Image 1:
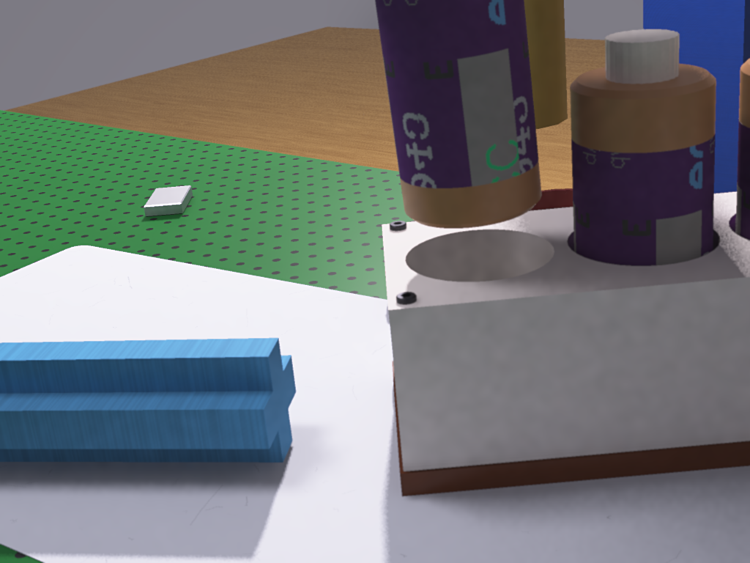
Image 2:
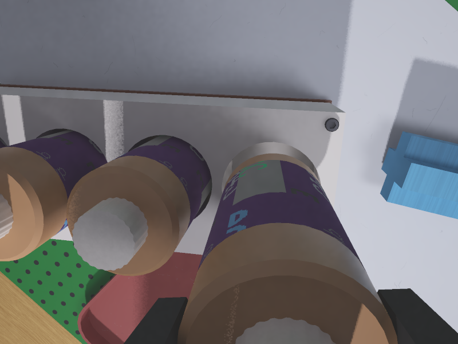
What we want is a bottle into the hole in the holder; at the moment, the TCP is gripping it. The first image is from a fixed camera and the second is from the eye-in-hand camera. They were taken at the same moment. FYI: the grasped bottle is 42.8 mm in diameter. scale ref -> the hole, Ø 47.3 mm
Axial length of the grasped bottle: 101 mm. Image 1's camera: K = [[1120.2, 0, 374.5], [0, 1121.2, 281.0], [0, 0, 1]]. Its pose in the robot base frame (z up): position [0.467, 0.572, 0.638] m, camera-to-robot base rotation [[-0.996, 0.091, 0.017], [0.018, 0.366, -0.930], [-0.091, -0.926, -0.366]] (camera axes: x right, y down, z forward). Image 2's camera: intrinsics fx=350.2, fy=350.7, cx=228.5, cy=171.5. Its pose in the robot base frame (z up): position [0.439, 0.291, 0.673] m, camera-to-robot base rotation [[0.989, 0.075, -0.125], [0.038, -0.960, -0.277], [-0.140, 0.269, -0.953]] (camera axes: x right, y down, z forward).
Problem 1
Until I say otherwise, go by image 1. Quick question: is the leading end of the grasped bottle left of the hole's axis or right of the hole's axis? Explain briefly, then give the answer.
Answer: Leading end at (473, 207), hole at (479, 254)
Gap along the axis ≈ 16.1 mm
Pushed straight in, it lands at (476, 255)
Its miss has a component of 2.9 px left
Scale that way ≈ 3.16 px/mm
Offset = 2.9 / 3.16 = 0.9 mm
Answer: left
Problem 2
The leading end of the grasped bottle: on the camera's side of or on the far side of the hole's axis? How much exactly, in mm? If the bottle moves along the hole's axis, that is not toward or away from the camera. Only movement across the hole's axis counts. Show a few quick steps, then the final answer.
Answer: Image 1: leading end at (473, 207), hole at (479, 254)
Image 2: leading end at (272, 200), hole at (270, 190)
Let g be the gap along the axis, d the offset away from image 1's camera, and s the offset to the right in image 1
s ≈ -0.9 mm
In image 1 it looks 14.7 mm out along the axis: 0.94 g + 0.35 d = 14.7
In image 2 it looks 4.1 mm out along the axis: 0.32 g + 0.94 d - 0.07 s = 4.1
Solving: g = 16.1 mm, d = -1.2 mm
Answer: 1.2 mm to the camera's side
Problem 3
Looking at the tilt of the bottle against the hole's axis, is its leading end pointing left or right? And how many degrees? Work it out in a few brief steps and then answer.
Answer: Leading end at (473, 207)
50 mm back along its center line: (454, 47)
If it were straight, that would be at (463, 46)
The difference has a component of 8.6 px left
At about 3.39 px/mm, that's 8.6 / 3.39 = 2.5 mm
Its rear end leans asin(2.5 / 50) = 3° that way, so its leading end points right
Answer: 3 degrees right
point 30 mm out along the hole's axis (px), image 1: (473, 163)
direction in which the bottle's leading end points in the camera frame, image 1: [0.14, 0.92, 0.36]
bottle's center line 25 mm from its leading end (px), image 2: (273, 224)
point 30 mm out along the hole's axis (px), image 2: (268, 214)
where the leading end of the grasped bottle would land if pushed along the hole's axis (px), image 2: (272, 188)
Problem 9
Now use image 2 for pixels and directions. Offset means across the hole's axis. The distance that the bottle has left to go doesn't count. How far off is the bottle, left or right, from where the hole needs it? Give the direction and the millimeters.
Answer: 1.0 mm right
